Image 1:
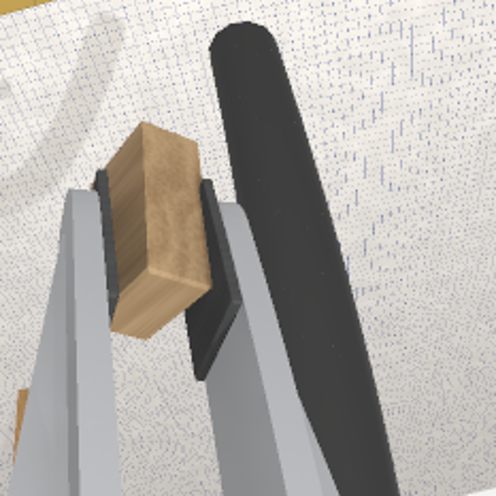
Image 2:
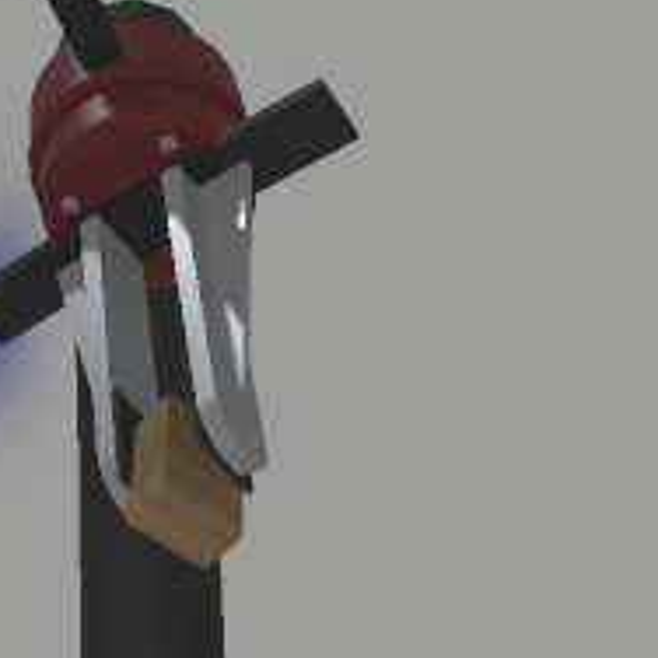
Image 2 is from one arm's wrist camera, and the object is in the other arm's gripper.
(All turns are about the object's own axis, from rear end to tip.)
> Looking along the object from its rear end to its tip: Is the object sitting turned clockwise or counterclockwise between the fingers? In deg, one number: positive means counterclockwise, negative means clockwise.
-18
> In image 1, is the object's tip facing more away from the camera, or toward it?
away
